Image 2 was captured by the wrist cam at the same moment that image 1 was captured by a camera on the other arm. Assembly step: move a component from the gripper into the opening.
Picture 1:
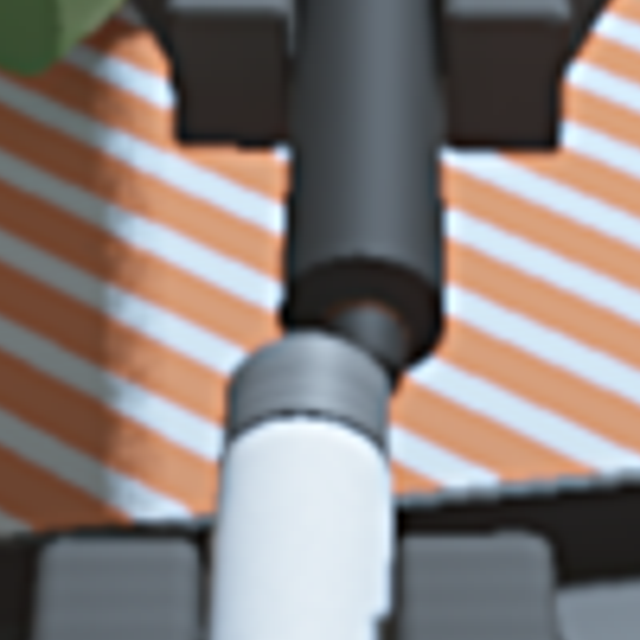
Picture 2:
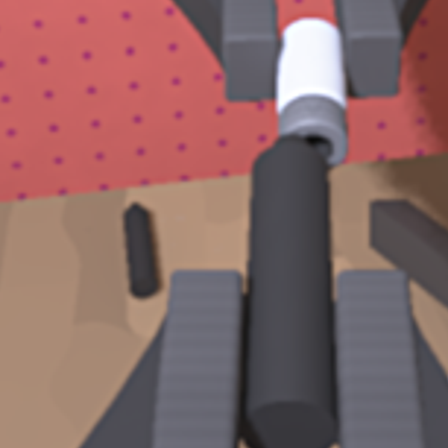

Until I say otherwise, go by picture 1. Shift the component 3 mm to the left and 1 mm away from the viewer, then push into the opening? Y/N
Yes. It's already straight, so go ahead.
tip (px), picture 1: (361, 382)
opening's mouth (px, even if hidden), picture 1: (307, 393)
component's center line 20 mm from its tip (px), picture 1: (365, 161)
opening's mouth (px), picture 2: (313, 149)
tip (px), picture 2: (290, 145)
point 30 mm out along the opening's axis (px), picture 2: (316, 328)
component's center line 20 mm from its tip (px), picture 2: (289, 257)
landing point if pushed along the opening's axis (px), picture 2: (290, 144)
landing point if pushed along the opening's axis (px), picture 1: (361, 384)
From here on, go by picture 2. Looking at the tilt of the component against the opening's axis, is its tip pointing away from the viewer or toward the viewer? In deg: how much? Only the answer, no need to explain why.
0°
